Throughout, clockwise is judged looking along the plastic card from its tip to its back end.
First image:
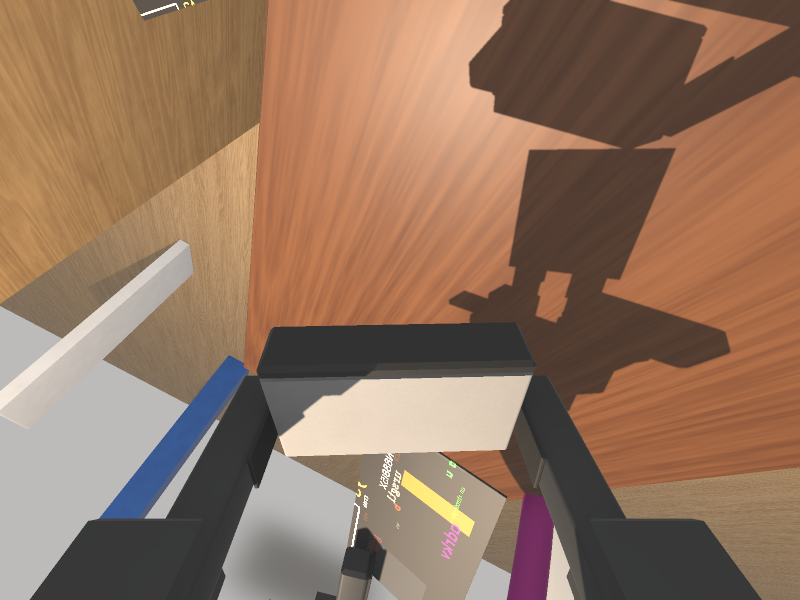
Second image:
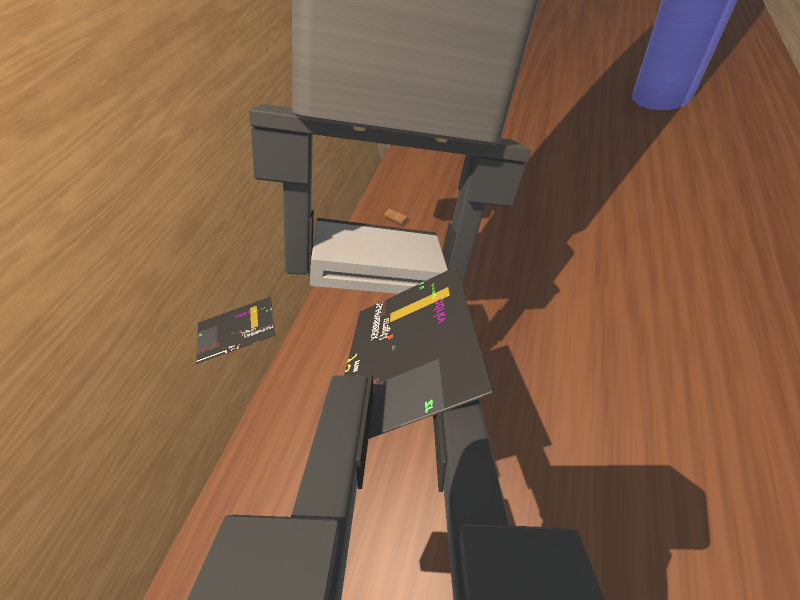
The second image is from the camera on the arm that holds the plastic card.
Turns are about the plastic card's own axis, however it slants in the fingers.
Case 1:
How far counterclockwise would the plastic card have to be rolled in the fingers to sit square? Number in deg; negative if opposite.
+29
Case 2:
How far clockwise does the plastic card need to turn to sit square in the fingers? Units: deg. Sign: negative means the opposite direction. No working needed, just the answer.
-29
